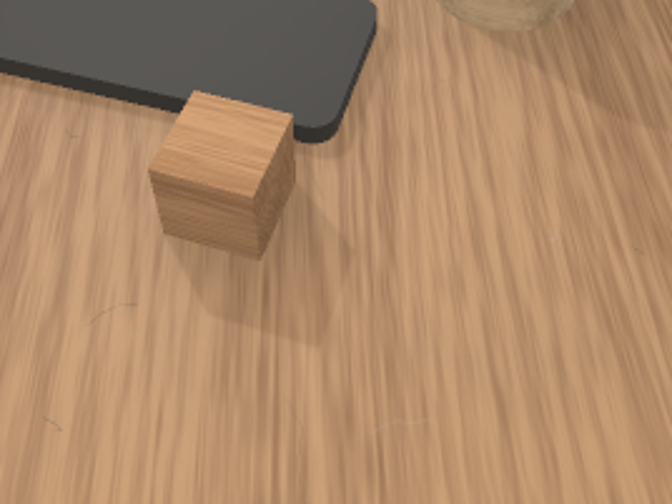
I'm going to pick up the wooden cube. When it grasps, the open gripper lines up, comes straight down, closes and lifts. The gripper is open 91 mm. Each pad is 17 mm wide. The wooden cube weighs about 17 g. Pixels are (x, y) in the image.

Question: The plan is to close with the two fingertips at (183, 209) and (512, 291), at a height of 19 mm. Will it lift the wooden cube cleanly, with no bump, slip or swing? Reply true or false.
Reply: false
